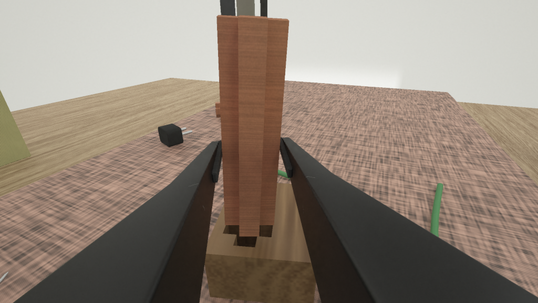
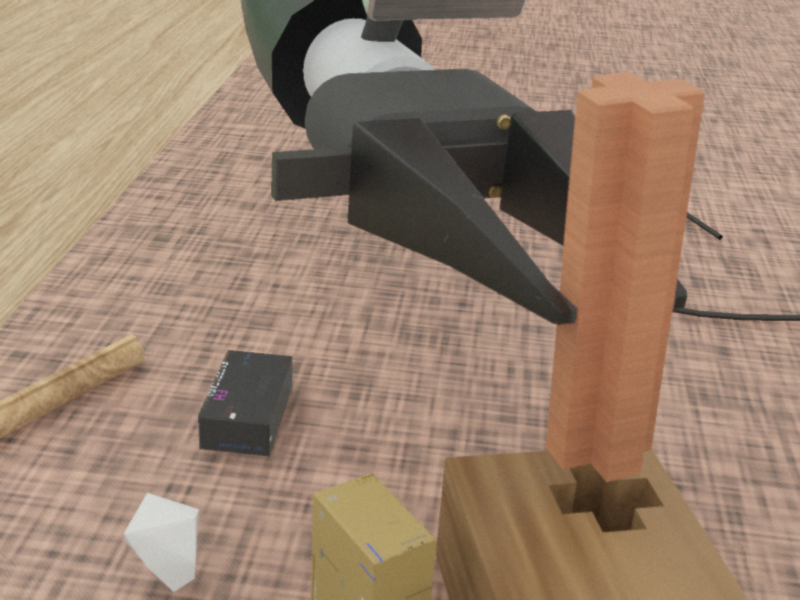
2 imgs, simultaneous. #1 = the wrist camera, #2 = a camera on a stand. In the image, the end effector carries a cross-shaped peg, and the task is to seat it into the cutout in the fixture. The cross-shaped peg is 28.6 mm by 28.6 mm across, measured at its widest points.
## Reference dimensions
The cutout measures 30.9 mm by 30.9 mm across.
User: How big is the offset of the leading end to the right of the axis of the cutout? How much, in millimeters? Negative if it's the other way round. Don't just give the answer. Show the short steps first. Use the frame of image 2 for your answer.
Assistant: Leading end at x=598, y=450, cutout at x=605, y=495
Gap along the axis ≈ 12.2 mm
Pushed straight in, it lands at x=592, y=483
Its miss has a component of 15.6 px to the left
Scale that way ≈ 3.49 px/mm
Offset = 15.6 / 3.49 = 4.5 mm
Answer: -4.5
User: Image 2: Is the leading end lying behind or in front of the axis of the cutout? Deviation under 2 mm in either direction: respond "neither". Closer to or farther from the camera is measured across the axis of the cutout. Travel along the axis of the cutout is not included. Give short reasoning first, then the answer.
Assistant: Image 2: leading end at x=598, y=450, cutout at x=605, y=495
Image 1: leading end at x=249, y=219, cutout at x=248, y=227
Let g be the gap along the axis, d the offset away from image 2's camera, and s the offset to the right in image 2
s ≈ -4.5 mm
In image 2 it looks 12.2 mm out along the axis: 0.8 g + 0.61 d + 0.01 s = 12.2
In image 1 it looks 4.8 mm out along the axis: 0.73 g - 0.53 d + 0.42 s = 4.8
Solving: g = 12.2 mm, d = 4.1 mm
Answer: Behind
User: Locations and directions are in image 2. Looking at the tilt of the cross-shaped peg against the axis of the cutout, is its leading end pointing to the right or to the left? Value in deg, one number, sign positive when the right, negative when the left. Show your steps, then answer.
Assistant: Leading end at x=598, y=450
50 mm back along its center line: x=616, y=299
If it were straight, that would be at x=625, y=298
The difference has a component of 9.0 px to the left
At about 3.82 px/mm, that's 9.0 / 3.82 = 2.4 mm
Its tail end leans asin(2.4 / 50) = 3° that way, so its leading end points to the right
Answer: 3
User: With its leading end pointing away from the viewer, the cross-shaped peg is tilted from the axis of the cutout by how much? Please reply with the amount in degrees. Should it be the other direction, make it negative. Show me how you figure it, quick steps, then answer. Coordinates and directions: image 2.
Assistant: If it were straight, the cross-shaped peg would be seen about 55° from end-on
It's seen about 54° from end-on
Its tail end leans 55 - 54 = 1° toward the viewer, so its leading end points away from the viewer
Answer: 1
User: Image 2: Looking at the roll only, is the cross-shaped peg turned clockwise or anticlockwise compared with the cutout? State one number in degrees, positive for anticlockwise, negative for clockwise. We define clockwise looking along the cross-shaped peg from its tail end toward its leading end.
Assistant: 9
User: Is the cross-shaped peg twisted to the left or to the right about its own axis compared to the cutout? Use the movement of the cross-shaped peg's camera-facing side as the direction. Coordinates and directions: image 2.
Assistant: Right
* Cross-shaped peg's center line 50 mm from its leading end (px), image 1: x=251, y=144
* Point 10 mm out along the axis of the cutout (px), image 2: x=611, y=468
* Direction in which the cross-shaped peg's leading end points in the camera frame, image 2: [-0.01, 0.87, 0.48]
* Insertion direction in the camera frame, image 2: [-0.06, 0.88, 0.48]
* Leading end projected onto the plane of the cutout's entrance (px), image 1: x=250, y=234
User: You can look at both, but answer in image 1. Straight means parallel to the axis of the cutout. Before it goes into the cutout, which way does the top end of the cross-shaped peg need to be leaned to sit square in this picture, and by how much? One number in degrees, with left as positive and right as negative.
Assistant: 3°
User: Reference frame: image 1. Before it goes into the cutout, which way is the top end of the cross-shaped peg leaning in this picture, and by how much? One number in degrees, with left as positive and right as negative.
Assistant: -3°
